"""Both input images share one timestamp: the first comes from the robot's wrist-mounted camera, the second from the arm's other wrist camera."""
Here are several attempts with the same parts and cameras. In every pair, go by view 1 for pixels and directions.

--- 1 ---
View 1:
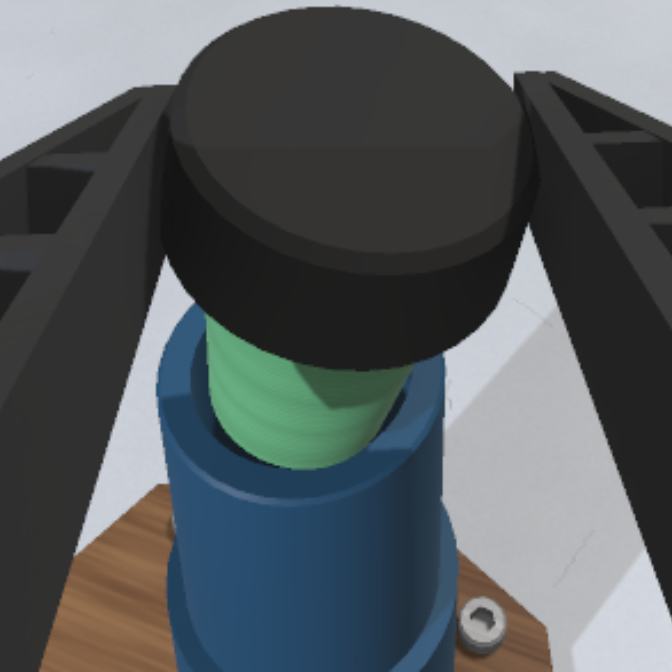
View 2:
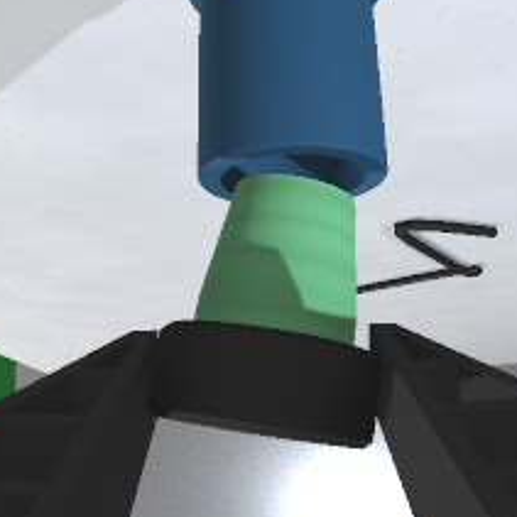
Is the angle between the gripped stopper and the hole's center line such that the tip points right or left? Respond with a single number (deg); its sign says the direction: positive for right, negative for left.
-11

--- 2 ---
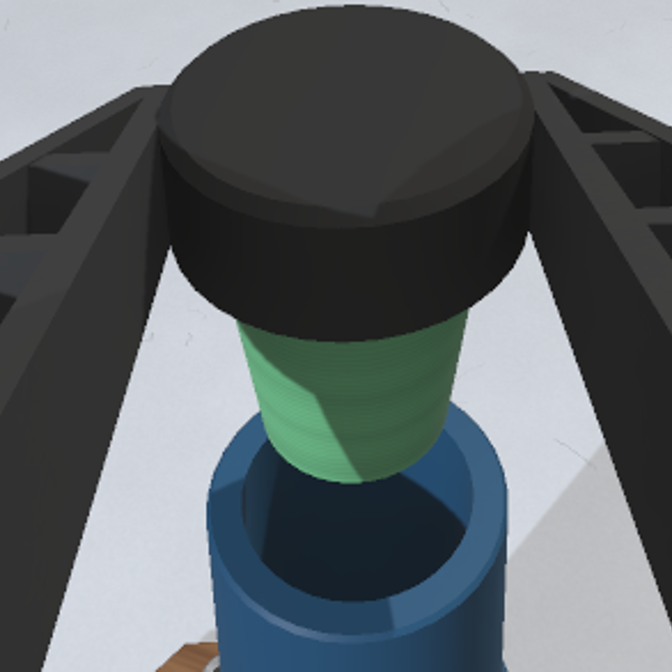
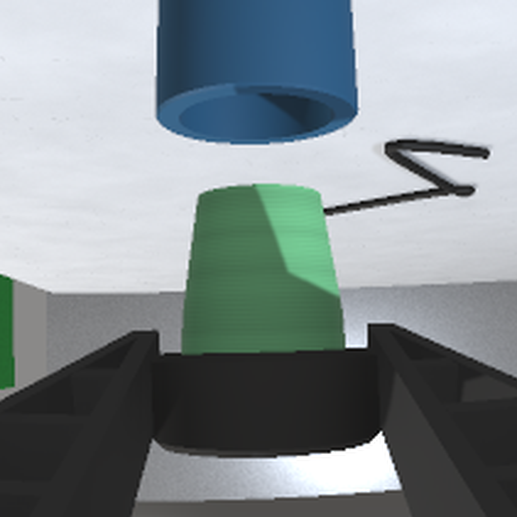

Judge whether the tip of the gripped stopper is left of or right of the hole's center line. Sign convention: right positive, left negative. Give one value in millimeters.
0

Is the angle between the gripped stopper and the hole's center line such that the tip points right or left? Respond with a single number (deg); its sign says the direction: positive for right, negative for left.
0

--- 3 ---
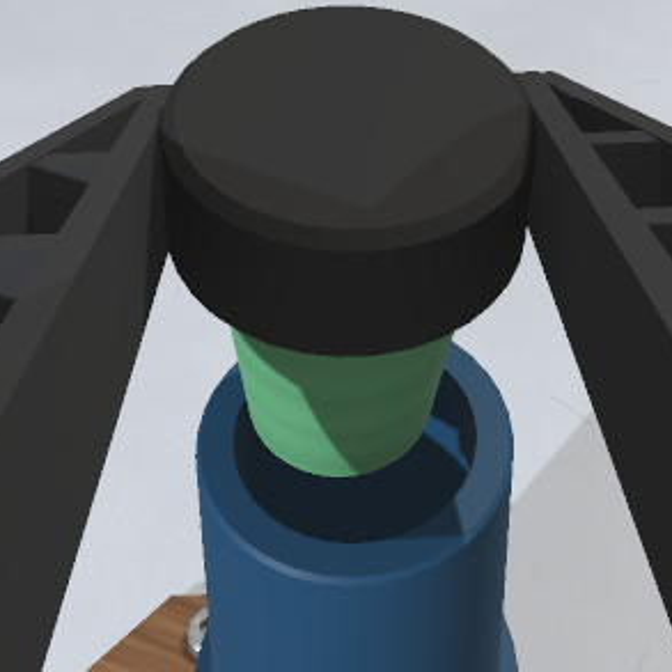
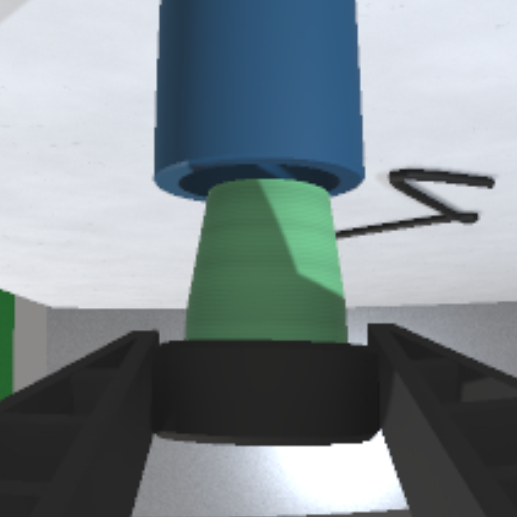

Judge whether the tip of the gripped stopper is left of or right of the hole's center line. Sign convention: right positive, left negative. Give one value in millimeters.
-1

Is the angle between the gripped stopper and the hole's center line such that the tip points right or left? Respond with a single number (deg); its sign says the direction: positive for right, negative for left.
-2

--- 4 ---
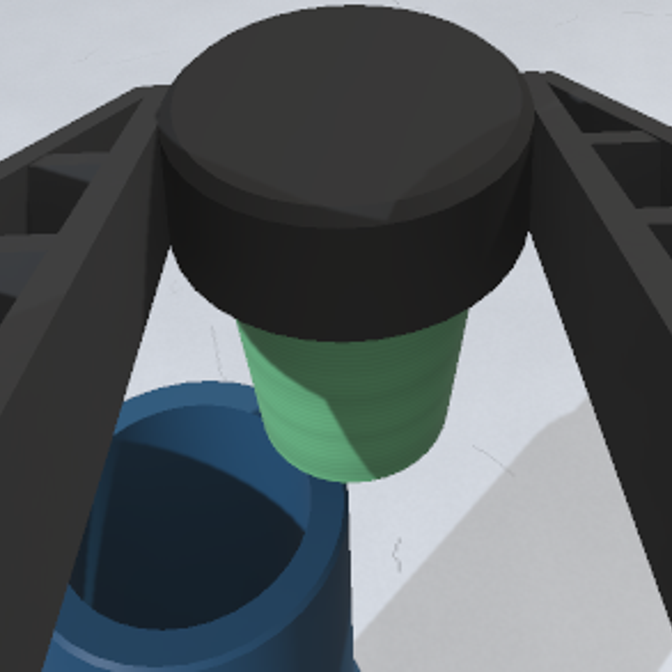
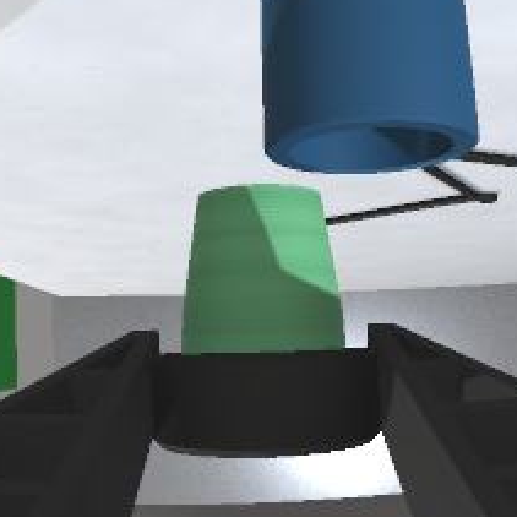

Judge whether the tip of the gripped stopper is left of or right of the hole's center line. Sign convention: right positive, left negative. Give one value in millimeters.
+15

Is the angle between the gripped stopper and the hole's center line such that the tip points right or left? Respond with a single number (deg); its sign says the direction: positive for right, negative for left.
0
